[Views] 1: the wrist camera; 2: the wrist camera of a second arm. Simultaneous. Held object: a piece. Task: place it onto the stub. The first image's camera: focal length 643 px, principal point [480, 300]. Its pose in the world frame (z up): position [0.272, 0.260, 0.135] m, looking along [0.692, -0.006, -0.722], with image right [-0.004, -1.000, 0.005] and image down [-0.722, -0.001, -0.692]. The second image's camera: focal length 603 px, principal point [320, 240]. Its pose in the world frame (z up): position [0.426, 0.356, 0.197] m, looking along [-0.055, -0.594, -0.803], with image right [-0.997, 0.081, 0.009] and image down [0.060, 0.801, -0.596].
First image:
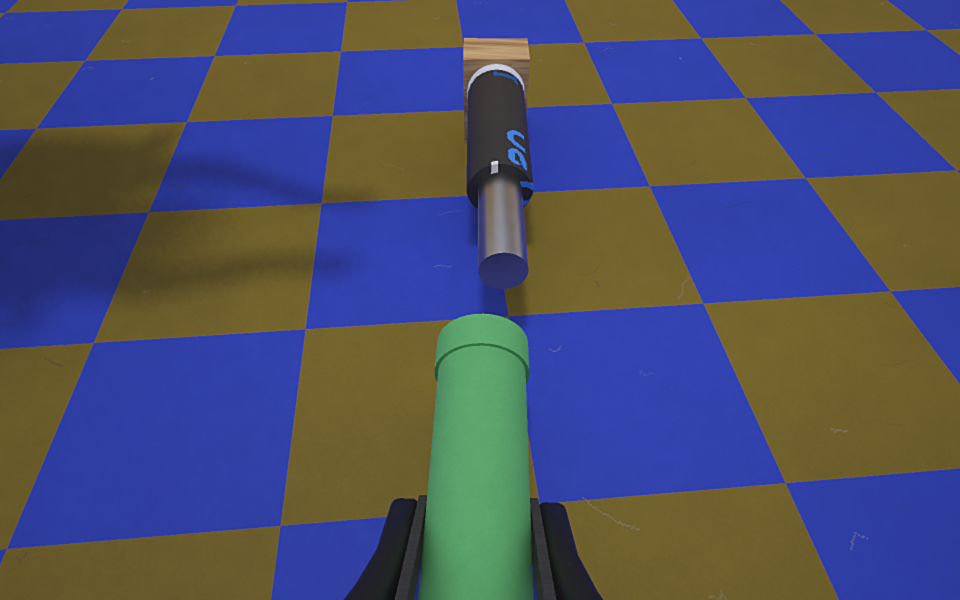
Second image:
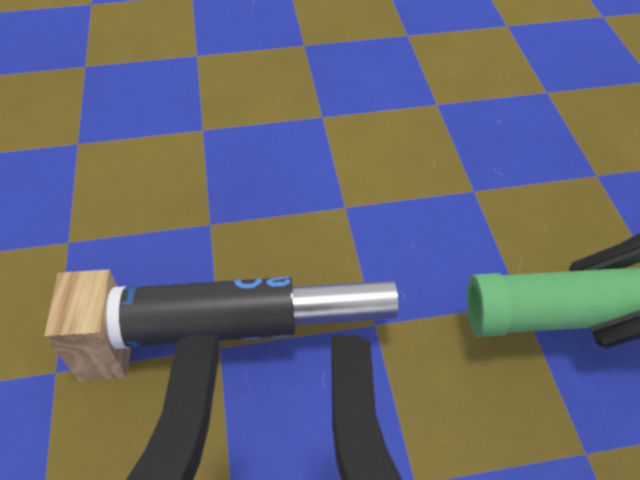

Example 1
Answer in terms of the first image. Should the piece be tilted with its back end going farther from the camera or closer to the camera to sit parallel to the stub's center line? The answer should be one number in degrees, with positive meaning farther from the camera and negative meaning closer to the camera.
2

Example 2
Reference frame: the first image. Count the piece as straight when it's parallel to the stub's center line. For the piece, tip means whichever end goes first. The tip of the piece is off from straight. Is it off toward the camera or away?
away

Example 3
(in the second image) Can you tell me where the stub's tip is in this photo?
[394, 299]

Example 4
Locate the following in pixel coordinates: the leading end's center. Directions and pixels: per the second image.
[474, 305]

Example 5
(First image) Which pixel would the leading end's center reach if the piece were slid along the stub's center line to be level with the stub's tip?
[481, 265]

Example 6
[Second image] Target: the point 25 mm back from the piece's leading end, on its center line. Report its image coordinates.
[549, 301]

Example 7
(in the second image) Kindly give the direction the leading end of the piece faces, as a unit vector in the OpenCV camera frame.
[-1.00, 0.06, -0.02]

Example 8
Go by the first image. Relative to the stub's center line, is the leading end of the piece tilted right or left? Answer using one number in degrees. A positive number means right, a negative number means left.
1

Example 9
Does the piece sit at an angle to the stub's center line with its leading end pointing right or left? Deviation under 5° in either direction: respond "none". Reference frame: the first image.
none

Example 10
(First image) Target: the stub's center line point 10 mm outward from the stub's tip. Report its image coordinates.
[504, 299]

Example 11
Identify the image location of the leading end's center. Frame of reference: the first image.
[482, 344]

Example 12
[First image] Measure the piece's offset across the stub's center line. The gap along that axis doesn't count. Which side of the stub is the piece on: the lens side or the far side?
the lens side

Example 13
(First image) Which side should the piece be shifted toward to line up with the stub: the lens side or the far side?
the far side

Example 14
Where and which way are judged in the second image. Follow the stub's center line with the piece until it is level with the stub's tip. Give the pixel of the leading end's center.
[397, 310]

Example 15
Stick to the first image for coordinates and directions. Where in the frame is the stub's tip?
[503, 271]

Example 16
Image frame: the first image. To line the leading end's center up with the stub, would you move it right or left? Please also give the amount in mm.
5.4 mm right

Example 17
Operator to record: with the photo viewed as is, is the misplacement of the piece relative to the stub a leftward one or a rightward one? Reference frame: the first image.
Leftward

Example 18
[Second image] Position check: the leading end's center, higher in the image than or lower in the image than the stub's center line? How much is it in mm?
3.8 mm lower

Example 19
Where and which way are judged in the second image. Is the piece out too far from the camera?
No

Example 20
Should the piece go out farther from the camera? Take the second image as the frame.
Yes
